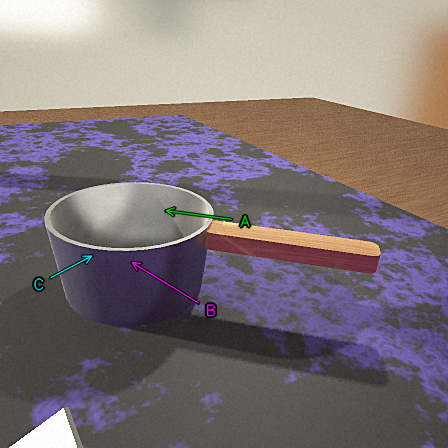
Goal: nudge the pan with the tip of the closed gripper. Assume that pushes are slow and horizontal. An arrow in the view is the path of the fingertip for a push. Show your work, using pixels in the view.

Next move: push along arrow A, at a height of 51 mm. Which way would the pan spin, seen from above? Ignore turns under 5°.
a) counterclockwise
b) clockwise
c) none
Center of mass: [143, 256]
Path: [231, 219] to [166, 210]
Looking along the push, its line passes 41 mm right of the center of mass.
Pushing on the right turns it counterclockwise.
Answer: a
